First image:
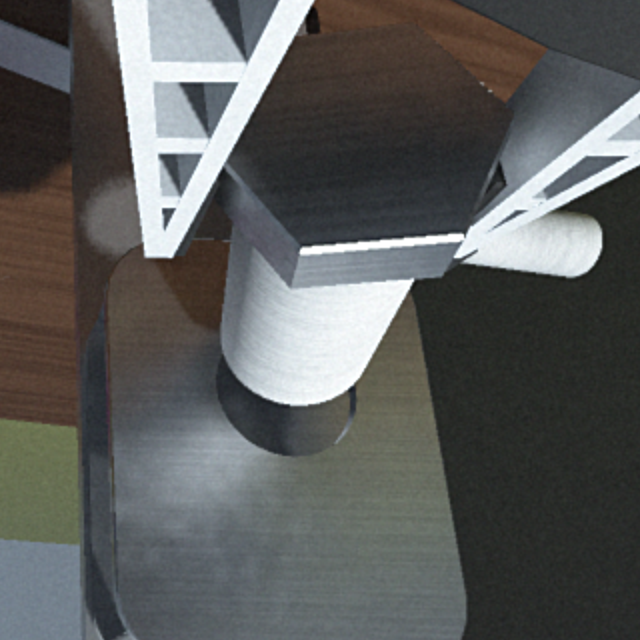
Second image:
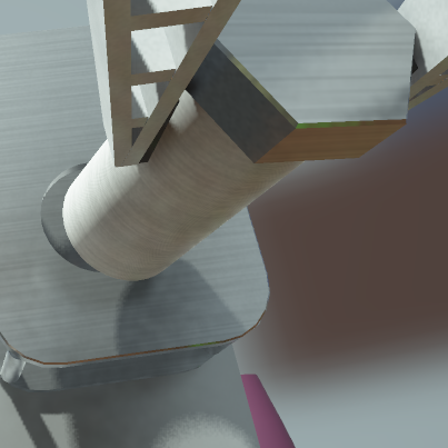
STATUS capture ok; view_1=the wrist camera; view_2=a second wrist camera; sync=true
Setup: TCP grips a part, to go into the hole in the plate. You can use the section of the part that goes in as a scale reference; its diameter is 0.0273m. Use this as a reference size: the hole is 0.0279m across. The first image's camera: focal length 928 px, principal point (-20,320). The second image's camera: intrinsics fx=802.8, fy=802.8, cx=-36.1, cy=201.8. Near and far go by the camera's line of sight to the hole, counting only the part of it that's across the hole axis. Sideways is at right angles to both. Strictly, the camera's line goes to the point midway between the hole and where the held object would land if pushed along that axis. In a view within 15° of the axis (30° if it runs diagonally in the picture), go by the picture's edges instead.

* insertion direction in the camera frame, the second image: [-0.02, 0.39, 0.92]

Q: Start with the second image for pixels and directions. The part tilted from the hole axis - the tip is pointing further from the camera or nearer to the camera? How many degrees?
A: nearer, 8°

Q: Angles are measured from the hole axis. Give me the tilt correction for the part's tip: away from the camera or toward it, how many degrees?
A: Away from the camera, 8°

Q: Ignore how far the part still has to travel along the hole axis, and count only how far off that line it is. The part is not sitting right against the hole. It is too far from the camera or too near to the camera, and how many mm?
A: Too near to the camera, by 4.2 mm.

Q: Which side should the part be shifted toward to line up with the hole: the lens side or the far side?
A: the far side
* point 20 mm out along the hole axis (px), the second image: (116,180)
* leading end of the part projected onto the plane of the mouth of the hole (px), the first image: (275,357)
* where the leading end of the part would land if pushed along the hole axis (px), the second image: (112,240)
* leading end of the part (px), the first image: (294,336)

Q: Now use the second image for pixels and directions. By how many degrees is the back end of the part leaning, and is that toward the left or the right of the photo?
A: 9°, toward the right.

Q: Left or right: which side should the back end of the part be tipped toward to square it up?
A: Left
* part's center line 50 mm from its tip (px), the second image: (243,100)
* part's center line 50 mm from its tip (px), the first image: (335,207)
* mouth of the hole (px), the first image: (286,388)
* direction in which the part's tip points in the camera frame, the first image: [0.19, 0.38, 0.91]
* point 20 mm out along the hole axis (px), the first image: (322,352)
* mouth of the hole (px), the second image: (100,215)
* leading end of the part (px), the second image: (122,221)

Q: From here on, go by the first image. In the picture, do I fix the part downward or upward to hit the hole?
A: Fix it downward in the picture.

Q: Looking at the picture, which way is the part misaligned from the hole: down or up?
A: Up

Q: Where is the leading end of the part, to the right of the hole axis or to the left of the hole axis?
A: left

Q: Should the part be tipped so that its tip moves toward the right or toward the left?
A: Its tip should move toward the left.
